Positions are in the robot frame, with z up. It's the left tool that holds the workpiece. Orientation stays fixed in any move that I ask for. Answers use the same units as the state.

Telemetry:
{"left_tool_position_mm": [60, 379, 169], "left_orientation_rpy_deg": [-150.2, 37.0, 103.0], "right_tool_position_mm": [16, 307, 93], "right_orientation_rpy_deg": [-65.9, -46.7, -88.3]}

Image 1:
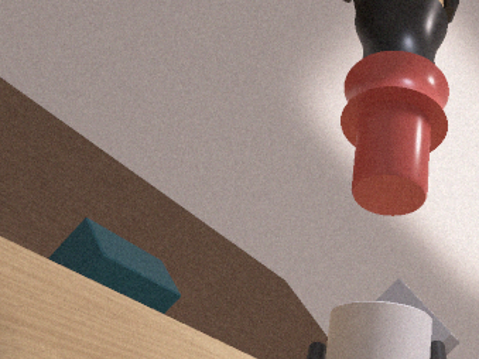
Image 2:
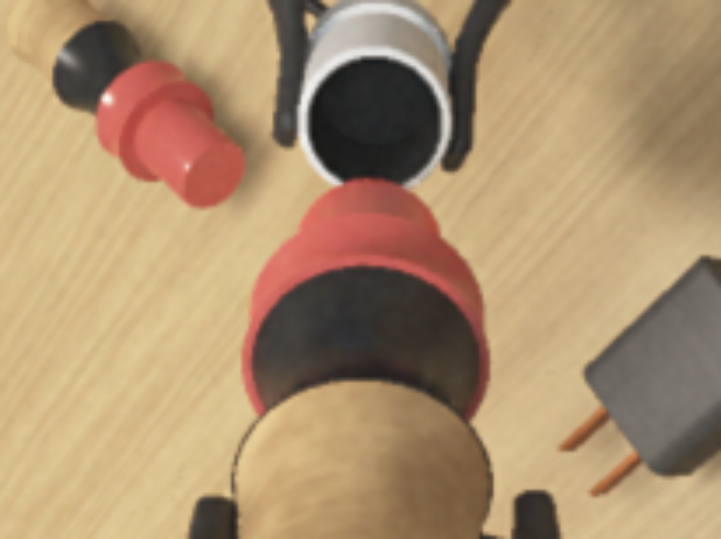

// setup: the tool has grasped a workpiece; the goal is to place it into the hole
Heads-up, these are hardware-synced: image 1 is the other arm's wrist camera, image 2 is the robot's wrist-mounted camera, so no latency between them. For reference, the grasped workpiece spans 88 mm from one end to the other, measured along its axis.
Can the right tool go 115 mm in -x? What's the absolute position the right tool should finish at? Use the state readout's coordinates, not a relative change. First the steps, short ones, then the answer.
Now at [16, 307, 93]
Move by [-115, 0, 0]
x: 16 - 115 = -99
y: 307 + 0 = 307
z: 93 + 0 = 93
So: [-99, 307, 93]
